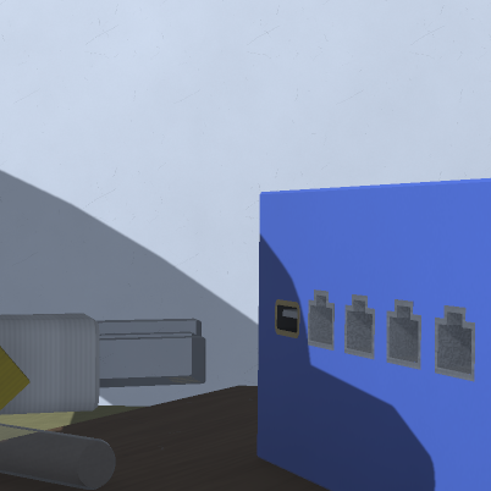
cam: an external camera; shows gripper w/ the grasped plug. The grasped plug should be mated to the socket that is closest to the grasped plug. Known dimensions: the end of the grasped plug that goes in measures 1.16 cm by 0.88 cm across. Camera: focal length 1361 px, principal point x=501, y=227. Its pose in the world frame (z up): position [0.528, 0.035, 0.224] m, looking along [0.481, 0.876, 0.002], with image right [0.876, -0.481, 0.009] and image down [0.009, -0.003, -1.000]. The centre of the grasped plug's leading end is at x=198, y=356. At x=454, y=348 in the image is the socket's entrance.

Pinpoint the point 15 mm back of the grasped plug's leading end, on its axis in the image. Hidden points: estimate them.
x=92, y=360
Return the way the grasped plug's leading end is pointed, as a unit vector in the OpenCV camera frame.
[0.92, 0.00, 0.39]
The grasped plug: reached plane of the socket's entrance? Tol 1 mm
No
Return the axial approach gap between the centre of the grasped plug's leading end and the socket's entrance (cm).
4.21 cm
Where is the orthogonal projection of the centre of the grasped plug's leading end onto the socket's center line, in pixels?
x=198, y=358
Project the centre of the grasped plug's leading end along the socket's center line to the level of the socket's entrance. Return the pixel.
x=454, y=347
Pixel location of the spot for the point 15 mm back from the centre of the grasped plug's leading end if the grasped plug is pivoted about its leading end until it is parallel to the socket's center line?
x=94, y=360
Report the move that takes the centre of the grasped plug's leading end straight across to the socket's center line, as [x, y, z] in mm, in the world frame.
[0.0, 0.1, -0.2]
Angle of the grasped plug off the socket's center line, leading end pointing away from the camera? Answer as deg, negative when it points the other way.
-6
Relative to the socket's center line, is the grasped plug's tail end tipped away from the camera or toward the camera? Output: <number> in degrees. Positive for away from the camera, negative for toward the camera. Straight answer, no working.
6
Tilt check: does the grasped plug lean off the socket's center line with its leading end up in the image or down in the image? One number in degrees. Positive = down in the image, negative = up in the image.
0
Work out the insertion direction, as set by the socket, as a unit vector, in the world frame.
[1.00, 0.00, 0.00]
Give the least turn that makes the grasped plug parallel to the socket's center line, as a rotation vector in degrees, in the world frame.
[0, 0, 6]
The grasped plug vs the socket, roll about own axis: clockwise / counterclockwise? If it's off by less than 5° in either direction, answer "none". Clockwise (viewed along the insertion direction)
none
